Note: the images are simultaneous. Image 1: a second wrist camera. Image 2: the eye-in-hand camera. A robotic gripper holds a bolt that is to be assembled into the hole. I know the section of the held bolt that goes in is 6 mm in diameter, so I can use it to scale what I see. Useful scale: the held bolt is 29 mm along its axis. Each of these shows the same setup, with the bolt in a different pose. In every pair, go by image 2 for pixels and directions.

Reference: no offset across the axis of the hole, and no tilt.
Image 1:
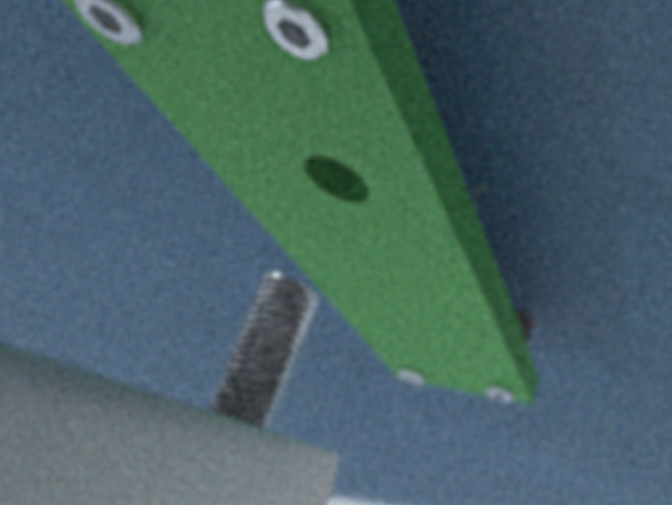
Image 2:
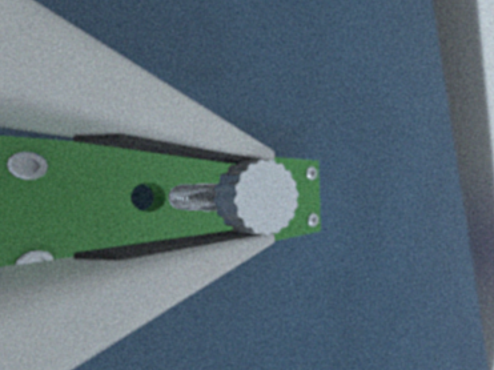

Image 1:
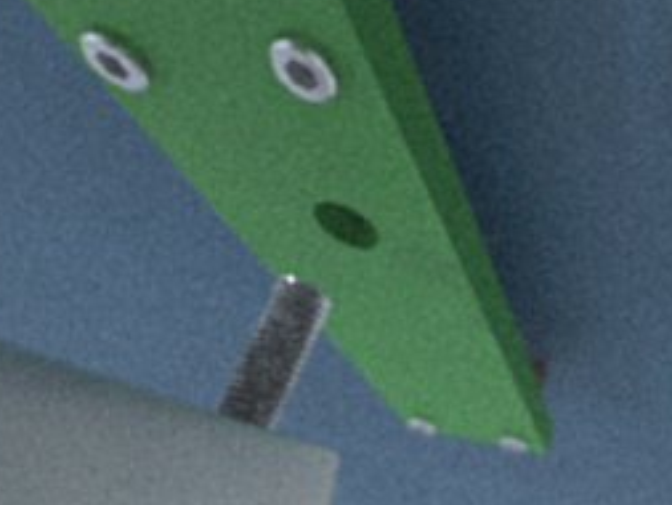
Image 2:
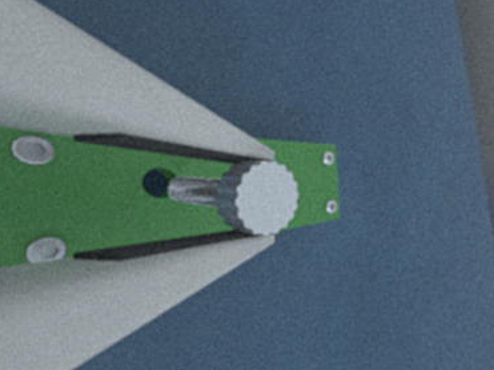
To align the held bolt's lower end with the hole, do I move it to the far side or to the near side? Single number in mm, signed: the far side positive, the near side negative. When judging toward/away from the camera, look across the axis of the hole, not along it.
-0.4

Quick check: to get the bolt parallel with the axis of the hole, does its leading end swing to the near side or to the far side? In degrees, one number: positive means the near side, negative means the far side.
-4
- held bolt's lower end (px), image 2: [181, 189]
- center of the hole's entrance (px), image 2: [160, 182]
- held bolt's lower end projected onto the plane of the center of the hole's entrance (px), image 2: [163, 189]

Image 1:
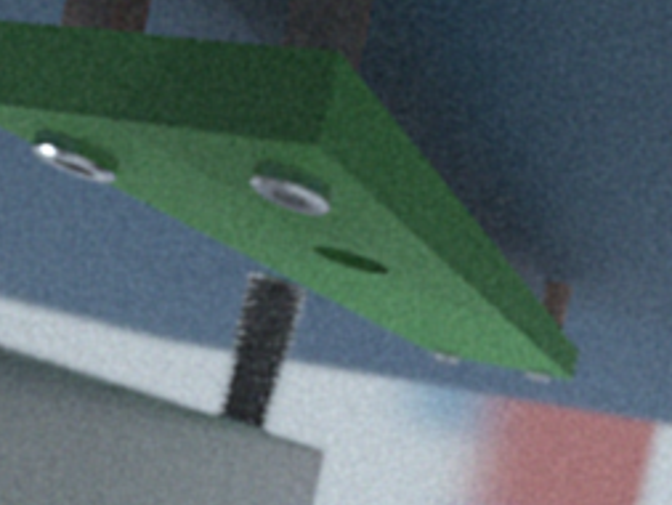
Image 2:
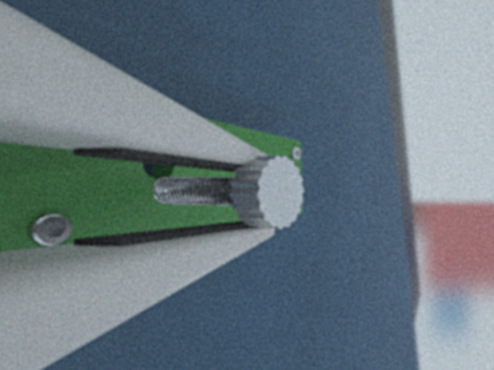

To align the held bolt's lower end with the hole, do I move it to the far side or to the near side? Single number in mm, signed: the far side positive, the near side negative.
2.5

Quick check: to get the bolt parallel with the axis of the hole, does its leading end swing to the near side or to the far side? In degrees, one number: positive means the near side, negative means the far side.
3
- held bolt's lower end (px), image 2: [165, 190]
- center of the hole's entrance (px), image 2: [159, 163]
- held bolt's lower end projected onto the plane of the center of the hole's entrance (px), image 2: [150, 190]

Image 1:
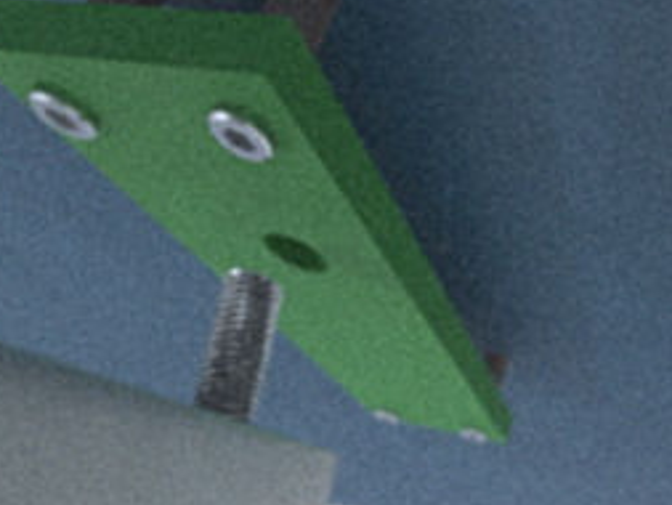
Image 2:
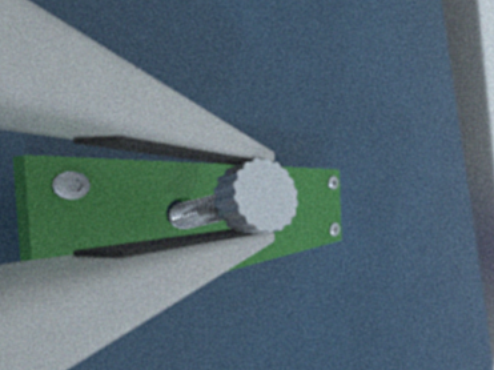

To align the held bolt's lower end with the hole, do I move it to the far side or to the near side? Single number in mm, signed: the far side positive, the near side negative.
3.4
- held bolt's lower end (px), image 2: [182, 216]
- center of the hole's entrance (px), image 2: [183, 212]
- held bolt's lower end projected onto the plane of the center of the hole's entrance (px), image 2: [167, 215]
